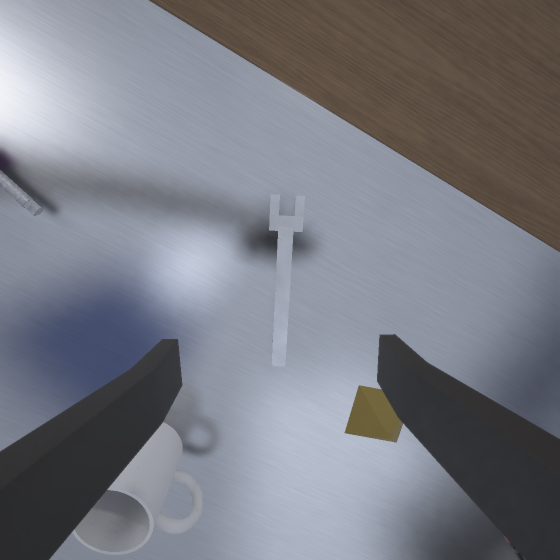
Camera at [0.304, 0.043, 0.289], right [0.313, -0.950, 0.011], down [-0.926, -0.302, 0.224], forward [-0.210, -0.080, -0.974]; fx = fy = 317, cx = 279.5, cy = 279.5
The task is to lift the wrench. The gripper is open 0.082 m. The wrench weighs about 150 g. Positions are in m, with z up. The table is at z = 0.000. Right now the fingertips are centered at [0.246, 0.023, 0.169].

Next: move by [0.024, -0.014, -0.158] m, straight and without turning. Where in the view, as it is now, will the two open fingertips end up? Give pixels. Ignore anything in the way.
[255, 258] and [347, 256]

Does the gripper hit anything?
No.
